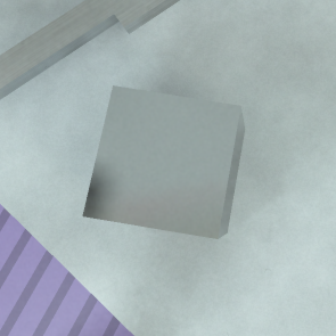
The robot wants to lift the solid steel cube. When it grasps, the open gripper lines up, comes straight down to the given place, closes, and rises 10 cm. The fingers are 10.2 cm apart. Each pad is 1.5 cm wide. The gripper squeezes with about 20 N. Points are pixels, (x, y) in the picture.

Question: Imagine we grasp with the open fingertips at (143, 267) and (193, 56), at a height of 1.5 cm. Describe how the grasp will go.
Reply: It's held firmly, and lifts cleanly.
